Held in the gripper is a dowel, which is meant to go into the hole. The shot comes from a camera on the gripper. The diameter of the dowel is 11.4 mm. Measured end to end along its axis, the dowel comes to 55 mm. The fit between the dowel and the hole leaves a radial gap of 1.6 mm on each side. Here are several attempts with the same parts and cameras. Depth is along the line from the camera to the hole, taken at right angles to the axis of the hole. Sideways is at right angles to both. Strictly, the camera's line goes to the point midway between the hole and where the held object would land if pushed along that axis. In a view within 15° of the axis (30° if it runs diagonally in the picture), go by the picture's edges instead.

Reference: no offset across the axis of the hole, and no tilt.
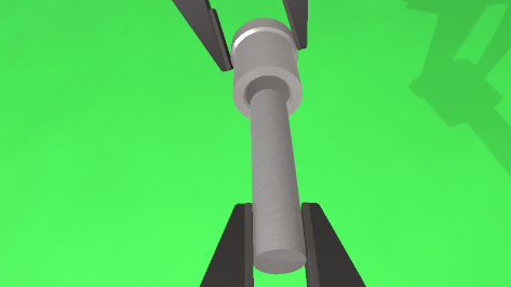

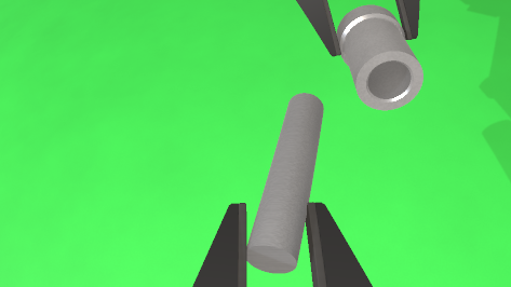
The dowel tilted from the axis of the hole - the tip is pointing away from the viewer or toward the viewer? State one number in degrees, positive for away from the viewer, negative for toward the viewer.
5

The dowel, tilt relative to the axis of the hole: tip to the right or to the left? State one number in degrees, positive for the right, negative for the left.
10

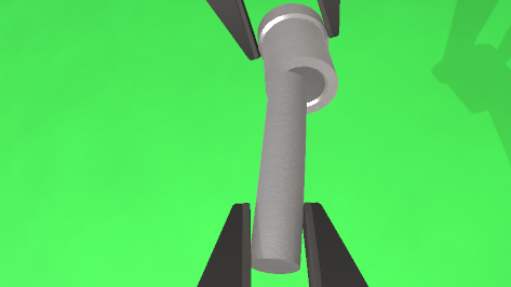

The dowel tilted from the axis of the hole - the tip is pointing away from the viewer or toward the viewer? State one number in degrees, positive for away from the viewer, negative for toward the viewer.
-6

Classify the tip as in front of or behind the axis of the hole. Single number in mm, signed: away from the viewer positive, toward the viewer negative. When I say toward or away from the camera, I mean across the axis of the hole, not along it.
-2.7

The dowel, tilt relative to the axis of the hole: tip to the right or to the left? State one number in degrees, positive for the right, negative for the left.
8

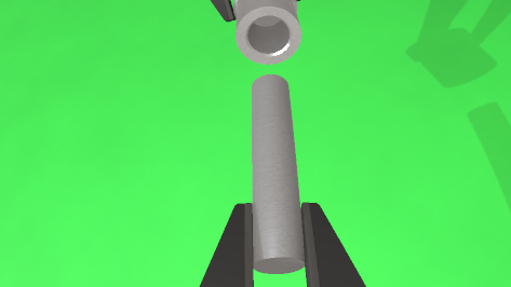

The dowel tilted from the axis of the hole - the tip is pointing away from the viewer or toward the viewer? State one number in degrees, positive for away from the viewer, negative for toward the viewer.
-8

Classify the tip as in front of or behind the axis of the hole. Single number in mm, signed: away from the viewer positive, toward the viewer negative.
6.2

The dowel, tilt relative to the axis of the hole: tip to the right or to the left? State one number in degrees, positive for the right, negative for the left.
1

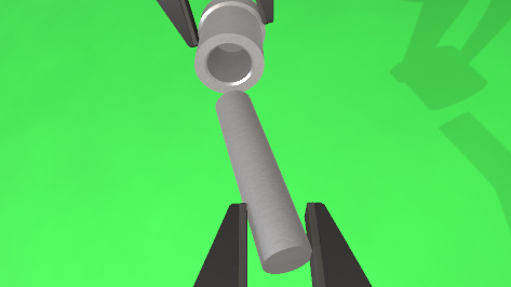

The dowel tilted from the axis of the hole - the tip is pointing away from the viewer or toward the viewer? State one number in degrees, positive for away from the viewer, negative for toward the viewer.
-1

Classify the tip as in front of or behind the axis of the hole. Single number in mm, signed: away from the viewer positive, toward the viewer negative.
8.3

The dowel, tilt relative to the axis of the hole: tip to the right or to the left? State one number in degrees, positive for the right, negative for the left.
-13
